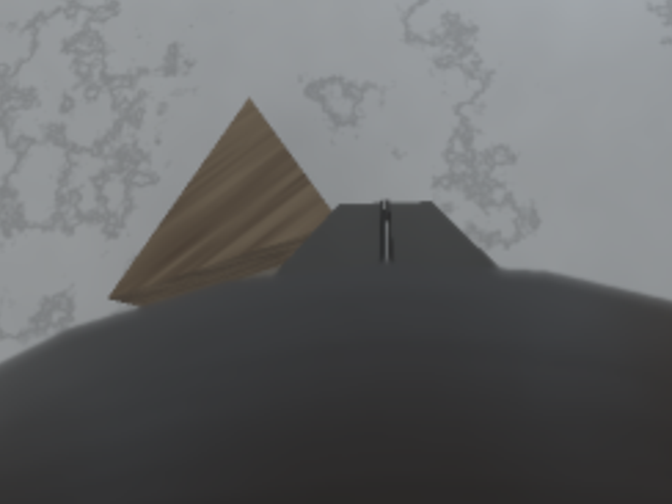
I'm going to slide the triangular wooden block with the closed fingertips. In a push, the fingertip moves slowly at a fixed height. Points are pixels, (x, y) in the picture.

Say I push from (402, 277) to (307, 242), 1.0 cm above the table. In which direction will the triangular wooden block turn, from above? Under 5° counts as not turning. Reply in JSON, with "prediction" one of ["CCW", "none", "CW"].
{"prediction": "CCW"}
